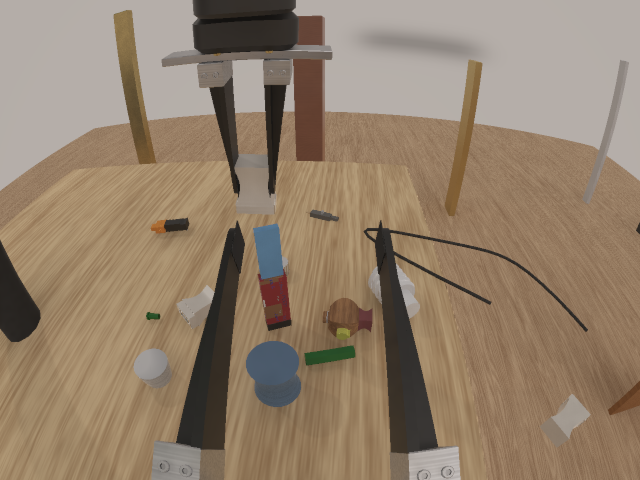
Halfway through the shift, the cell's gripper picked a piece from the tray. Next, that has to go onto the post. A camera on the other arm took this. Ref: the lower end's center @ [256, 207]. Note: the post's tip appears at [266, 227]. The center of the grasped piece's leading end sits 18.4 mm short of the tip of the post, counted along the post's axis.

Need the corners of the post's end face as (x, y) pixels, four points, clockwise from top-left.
[253, 228], [277, 223], [279, 227], [254, 232]
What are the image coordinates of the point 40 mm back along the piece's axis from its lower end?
[254, 168]
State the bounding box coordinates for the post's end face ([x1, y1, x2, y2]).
[253, 223, 279, 232]
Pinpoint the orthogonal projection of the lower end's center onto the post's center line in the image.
[264, 210]
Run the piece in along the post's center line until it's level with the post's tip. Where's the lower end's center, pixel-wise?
[258, 225]
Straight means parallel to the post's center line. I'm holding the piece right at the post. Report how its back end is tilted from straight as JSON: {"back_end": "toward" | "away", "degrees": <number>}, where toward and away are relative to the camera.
{"back_end": "toward", "degrees": 6}
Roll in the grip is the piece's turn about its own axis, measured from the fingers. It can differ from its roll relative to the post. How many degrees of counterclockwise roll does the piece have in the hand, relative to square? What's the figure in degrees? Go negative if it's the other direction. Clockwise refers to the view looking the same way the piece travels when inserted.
0
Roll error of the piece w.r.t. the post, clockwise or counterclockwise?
Clockwise
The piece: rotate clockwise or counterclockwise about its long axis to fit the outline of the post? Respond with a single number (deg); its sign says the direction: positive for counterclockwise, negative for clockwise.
18
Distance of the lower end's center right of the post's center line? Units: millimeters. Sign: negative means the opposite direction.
-6.1
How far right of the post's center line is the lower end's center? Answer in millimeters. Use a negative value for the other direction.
-6.1
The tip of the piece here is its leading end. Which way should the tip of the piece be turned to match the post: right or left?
Right
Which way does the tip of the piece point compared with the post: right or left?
Left
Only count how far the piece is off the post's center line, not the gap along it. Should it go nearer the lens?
Yes
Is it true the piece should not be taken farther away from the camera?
Yes
